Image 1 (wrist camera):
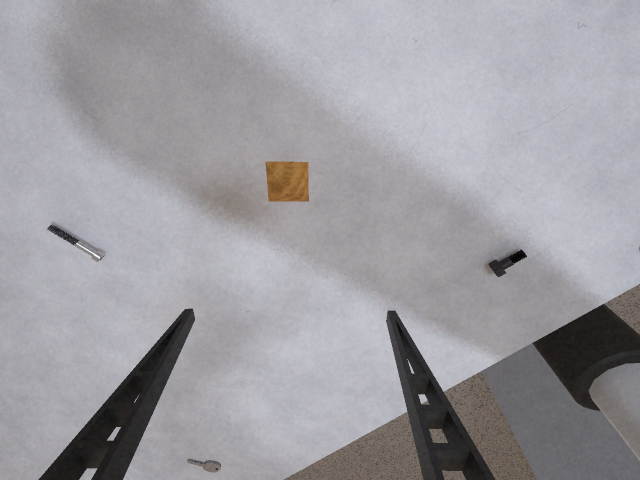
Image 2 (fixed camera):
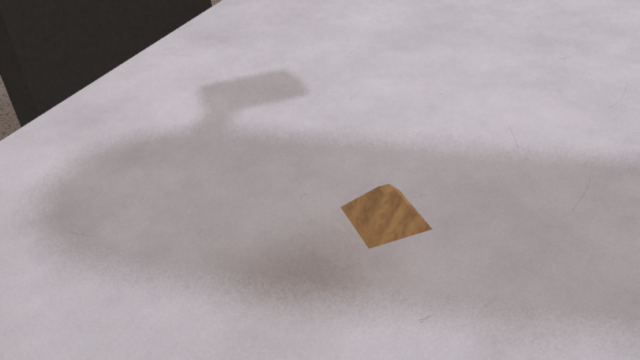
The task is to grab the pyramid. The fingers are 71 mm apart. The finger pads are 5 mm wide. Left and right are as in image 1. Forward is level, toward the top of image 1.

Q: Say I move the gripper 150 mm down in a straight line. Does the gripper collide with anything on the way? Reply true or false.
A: true
